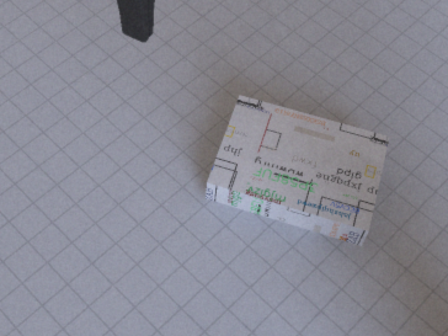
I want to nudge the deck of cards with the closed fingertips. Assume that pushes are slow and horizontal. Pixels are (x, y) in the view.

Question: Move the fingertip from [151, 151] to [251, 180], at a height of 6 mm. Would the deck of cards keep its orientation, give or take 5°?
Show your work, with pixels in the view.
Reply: In the view, it goes mostly right.
The center of mass is at [297, 167].
The push's line passes below the center of mass.
Pushing right, below the center of mass, turns it counterclockwise.
Answer: No
